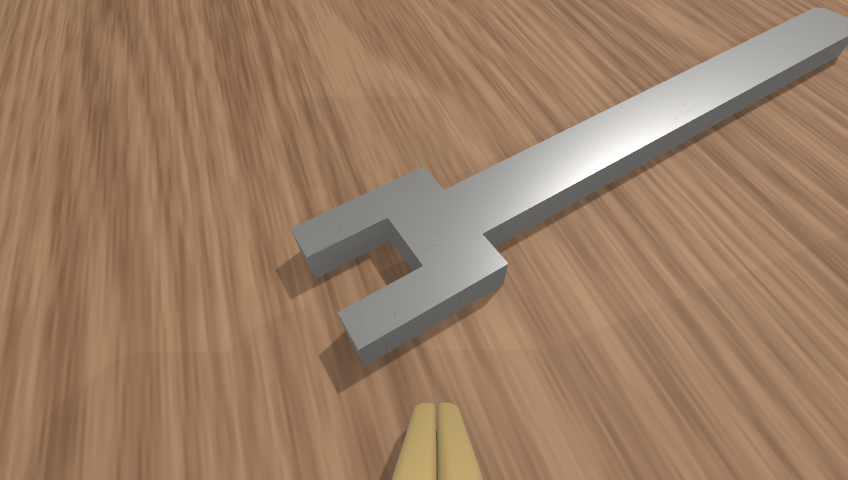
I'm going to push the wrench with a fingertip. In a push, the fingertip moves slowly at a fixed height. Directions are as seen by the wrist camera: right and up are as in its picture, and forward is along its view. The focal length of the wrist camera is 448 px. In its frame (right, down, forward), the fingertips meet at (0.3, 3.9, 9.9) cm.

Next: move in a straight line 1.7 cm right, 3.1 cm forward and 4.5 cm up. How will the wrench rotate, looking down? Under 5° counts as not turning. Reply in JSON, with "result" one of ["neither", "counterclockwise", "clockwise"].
{"result": "clockwise"}
